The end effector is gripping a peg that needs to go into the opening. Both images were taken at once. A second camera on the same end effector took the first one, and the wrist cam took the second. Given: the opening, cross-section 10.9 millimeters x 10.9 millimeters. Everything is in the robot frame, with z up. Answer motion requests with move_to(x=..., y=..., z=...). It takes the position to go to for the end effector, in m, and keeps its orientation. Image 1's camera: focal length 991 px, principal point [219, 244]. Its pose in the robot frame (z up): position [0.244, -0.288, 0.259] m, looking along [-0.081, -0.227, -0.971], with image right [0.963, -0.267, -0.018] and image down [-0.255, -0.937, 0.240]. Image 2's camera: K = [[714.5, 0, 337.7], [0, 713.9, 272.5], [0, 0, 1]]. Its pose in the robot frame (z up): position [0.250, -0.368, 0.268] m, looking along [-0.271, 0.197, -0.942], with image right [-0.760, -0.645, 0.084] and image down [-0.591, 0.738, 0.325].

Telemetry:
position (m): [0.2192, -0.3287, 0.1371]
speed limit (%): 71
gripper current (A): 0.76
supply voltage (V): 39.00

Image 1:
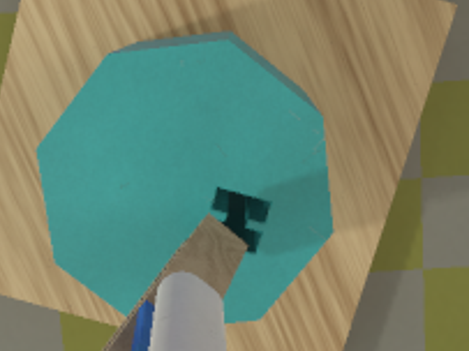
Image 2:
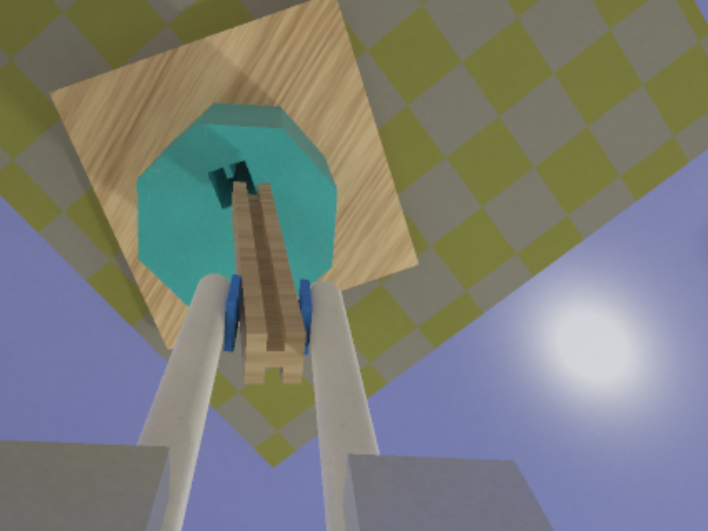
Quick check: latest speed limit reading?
71%

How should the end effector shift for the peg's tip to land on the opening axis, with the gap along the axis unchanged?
move_to(x=0.2244, y=-0.3270, z=0.1371)

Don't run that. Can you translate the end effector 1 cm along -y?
move_to(x=0.2192, y=-0.3387, z=0.1371)
